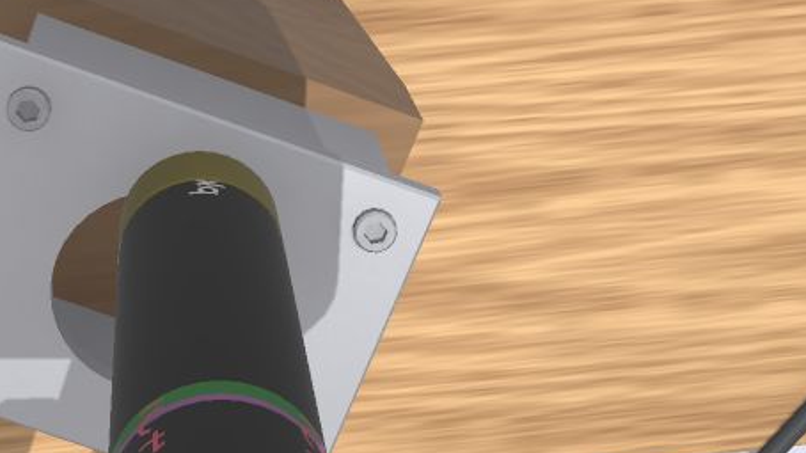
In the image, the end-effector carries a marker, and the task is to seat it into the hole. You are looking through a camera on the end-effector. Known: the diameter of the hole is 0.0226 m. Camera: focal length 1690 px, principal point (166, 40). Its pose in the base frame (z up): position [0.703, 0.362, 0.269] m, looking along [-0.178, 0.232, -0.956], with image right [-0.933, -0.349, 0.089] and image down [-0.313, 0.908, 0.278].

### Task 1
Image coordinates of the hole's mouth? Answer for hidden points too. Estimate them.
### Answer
(157, 292)

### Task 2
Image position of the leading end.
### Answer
(198, 223)

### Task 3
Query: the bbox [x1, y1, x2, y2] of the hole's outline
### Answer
[50, 191, 264, 390]

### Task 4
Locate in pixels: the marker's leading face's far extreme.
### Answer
(201, 287)

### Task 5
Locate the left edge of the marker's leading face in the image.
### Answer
(130, 225)

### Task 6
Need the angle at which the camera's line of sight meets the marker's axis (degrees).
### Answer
21 degrees

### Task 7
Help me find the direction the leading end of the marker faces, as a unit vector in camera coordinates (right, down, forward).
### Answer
[-0.01, -0.25, 0.97]

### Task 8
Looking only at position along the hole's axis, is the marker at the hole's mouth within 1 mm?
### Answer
Yes

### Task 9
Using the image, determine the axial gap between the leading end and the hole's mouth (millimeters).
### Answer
0.2 mm

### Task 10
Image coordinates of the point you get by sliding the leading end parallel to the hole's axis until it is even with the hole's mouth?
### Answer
(198, 222)

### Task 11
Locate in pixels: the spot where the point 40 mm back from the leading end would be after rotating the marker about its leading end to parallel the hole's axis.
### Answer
(212, 398)

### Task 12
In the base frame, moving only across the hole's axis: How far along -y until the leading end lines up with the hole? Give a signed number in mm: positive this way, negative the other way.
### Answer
-8.9

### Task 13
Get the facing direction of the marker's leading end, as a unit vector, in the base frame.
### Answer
[-0.09, 0.00, -1.00]

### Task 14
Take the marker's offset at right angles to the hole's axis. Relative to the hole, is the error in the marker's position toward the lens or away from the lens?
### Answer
Toward the lens

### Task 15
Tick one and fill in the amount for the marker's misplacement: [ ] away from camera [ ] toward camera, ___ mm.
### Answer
Toward camera, 7.7 mm

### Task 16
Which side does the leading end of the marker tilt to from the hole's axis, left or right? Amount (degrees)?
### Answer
0 degrees

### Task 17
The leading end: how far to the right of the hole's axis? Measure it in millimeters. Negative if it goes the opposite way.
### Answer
4.6

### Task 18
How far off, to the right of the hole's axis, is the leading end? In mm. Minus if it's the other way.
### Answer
4.6

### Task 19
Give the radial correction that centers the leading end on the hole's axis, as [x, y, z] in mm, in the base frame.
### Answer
[1.3, 8.9, -0.1]

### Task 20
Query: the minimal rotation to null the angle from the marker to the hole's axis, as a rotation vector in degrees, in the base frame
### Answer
[0, 0, 0]
